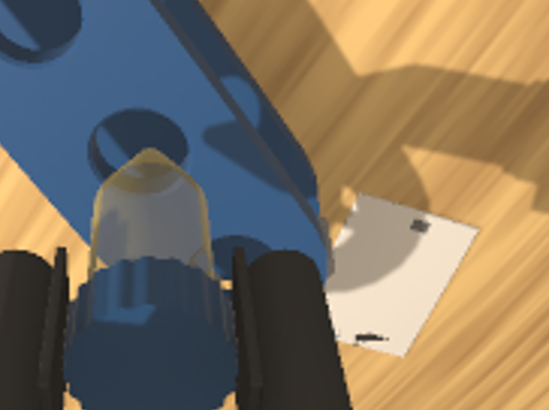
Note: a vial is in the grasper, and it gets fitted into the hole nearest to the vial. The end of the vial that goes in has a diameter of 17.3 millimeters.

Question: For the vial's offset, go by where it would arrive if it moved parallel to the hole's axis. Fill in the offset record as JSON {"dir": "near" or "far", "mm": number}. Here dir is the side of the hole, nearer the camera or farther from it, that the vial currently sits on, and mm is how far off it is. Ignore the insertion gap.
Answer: {"dir": "near", "mm": 6.5}
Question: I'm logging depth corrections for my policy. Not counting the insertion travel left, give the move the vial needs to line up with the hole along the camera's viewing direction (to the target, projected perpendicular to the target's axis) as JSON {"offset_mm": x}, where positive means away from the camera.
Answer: {"offset_mm": 6.5}
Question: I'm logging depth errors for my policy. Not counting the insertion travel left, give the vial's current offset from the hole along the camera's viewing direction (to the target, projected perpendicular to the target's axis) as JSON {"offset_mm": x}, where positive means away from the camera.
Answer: {"offset_mm": -6.5}
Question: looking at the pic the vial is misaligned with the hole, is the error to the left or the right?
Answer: to the right
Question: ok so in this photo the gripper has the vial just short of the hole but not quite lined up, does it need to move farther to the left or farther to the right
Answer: farther to the left
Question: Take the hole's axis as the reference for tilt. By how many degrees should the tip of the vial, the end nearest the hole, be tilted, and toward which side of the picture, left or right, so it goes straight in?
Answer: 5° to the right
